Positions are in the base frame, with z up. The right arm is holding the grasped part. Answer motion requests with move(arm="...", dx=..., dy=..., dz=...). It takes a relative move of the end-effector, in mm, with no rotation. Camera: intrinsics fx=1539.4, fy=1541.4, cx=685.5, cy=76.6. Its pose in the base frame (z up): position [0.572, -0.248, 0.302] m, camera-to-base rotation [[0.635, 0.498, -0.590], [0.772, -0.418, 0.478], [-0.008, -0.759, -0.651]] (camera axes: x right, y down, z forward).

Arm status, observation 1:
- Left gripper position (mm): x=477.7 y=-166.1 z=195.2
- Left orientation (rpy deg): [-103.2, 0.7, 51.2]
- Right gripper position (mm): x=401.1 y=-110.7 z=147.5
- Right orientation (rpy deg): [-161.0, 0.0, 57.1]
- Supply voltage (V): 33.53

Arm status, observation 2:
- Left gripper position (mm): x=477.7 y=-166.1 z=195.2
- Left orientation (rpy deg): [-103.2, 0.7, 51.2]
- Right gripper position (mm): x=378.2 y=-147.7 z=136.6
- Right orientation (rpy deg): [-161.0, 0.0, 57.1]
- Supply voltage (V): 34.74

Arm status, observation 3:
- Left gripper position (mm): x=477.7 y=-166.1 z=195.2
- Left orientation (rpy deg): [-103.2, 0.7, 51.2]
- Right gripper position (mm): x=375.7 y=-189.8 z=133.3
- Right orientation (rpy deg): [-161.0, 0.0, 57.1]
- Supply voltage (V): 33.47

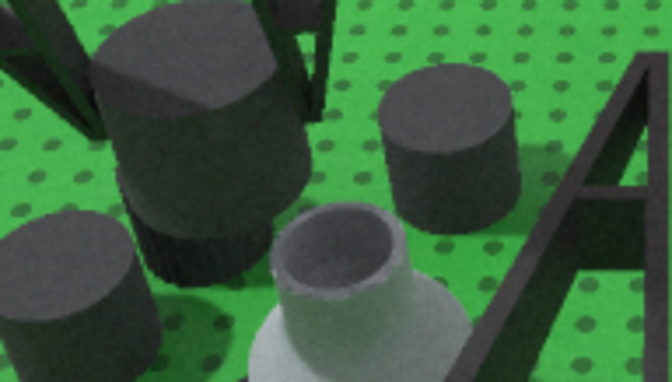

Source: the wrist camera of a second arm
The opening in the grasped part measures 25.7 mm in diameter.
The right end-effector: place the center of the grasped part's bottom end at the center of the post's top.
move(arm="right", dx=10.1, dy=13.3, dz=-18.3)

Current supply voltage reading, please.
33.47 V

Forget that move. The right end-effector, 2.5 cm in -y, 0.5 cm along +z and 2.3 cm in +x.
move(arm="right", dx=23.0, dy=-25.0, dz=5.0)
